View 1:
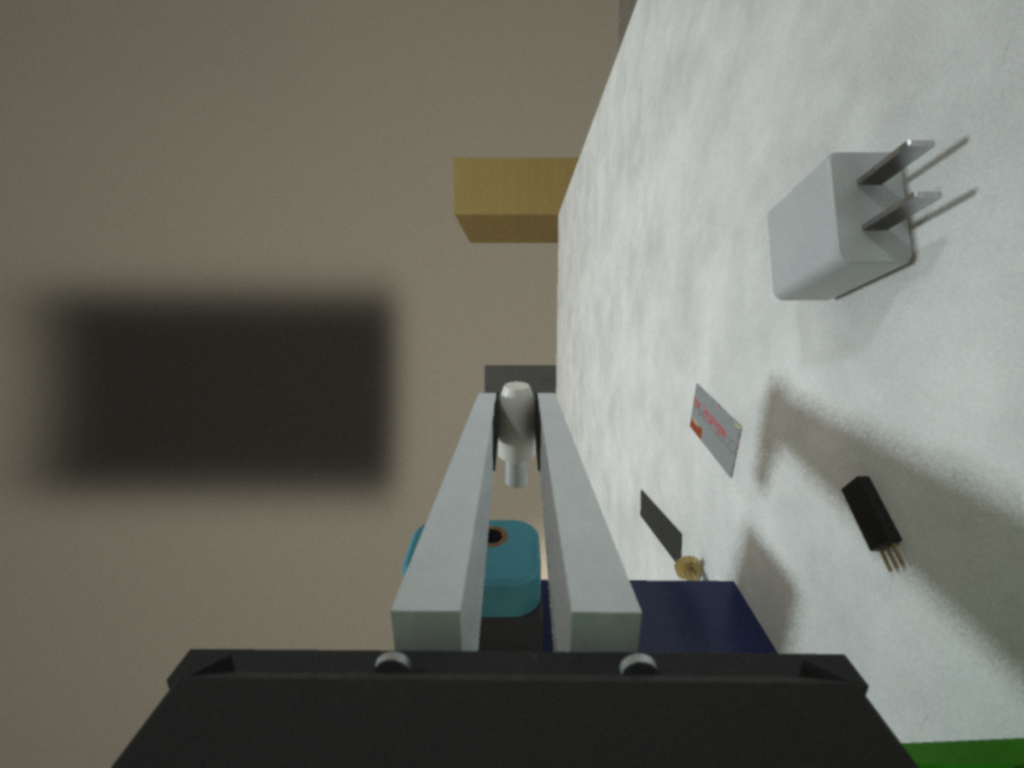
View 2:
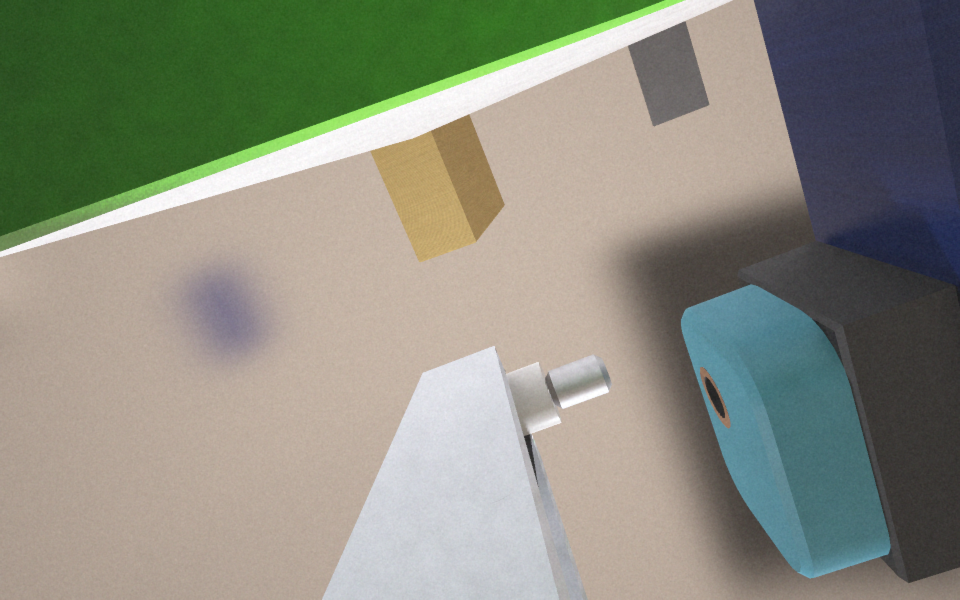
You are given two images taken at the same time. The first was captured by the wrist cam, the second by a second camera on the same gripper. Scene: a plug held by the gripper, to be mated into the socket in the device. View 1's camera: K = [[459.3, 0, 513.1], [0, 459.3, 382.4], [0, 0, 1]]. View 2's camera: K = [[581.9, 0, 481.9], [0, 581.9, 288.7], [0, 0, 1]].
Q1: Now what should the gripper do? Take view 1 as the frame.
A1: Shift the plug 10.8 mm to the left and 8.4 mm nearer to the camera. Then guide it straight in.
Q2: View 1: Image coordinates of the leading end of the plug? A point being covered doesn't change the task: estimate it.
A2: [516, 484]
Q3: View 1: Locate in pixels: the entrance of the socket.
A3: [491, 536]
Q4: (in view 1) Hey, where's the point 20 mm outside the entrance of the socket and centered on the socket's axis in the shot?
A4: [490, 494]
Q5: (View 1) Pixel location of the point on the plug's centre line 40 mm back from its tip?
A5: [516, 394]
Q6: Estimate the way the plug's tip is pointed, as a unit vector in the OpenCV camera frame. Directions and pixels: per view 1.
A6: [0.00, 0.95, 0.32]
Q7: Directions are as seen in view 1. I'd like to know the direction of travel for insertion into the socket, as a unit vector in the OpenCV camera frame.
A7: [0.00, 0.95, 0.32]
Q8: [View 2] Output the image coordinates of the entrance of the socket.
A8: [714, 397]
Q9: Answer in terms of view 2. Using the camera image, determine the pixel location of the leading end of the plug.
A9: [606, 371]
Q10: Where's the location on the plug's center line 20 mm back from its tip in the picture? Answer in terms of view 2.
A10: [526, 400]
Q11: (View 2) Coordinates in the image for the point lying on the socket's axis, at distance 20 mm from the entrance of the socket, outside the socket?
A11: [627, 428]
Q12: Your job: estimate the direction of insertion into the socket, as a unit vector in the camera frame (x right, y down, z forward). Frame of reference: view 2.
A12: [0.93, -0.36, -0.10]
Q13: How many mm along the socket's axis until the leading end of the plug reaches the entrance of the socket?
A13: 19.5 mm
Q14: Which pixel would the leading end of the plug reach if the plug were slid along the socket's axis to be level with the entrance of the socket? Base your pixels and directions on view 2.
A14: [687, 341]
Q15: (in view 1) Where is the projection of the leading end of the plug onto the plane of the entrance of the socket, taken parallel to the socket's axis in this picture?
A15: [516, 523]
